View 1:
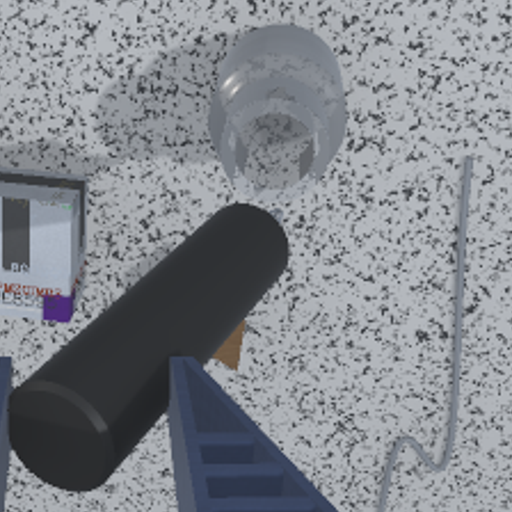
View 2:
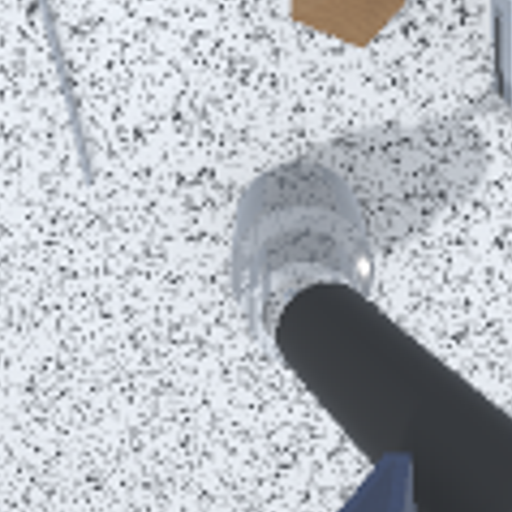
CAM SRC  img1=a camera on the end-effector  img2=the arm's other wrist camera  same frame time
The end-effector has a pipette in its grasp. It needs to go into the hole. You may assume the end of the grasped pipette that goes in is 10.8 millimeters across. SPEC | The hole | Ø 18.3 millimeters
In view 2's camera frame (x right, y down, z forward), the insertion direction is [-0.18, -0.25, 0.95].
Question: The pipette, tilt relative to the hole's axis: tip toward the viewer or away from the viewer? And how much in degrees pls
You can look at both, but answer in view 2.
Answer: Away, 3 degrees
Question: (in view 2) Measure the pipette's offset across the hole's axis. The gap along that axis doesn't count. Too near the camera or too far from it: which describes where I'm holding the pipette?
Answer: Too near the camera.
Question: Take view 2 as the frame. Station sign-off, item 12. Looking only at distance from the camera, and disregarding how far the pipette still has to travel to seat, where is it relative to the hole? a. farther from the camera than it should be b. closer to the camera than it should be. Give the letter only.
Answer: b
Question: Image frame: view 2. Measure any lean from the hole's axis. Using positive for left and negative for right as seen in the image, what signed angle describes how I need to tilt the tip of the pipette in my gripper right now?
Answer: -18°
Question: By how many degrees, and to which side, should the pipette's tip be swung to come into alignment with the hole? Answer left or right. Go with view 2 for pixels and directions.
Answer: 18 degrees, right
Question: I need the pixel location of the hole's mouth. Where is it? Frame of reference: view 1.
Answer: (274, 152)
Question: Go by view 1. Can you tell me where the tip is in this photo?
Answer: (278, 212)
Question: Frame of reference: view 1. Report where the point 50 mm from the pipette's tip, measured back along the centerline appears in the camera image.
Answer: (185, 307)
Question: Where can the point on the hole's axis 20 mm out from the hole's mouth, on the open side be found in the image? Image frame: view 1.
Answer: (272, 181)
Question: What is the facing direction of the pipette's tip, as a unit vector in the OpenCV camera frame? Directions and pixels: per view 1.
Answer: [0.46, -0.41, 0.79]
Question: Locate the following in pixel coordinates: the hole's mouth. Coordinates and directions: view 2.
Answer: (304, 316)
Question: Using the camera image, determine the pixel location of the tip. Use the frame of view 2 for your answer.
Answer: (289, 293)
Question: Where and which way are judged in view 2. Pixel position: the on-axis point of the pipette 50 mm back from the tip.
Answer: (393, 398)
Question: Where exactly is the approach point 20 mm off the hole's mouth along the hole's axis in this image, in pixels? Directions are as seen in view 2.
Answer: (307, 359)
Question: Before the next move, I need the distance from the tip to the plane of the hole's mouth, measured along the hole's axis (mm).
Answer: 11.0 mm
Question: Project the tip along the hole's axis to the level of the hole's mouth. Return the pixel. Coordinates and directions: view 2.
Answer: (288, 272)
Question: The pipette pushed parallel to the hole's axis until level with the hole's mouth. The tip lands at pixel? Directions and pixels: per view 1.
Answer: (279, 195)
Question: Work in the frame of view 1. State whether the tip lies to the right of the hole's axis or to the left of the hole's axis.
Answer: Right
